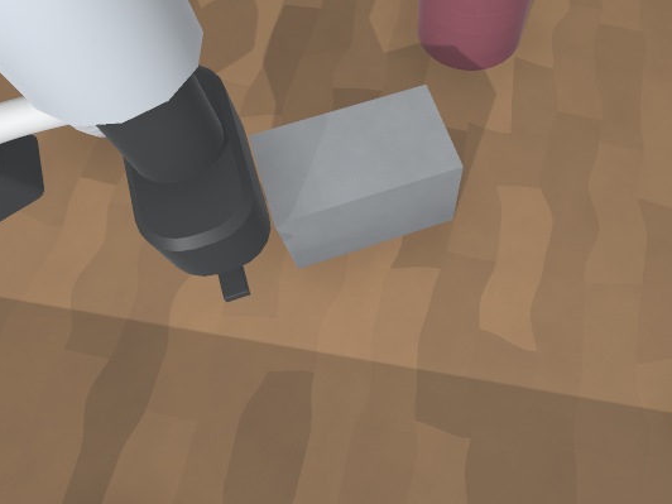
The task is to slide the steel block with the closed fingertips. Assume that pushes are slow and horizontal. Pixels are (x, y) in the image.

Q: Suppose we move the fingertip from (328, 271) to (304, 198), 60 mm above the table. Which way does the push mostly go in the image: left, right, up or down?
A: up

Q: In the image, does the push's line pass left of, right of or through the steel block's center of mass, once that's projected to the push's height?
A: Left of it

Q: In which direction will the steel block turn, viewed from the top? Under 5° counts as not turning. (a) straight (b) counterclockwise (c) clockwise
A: c
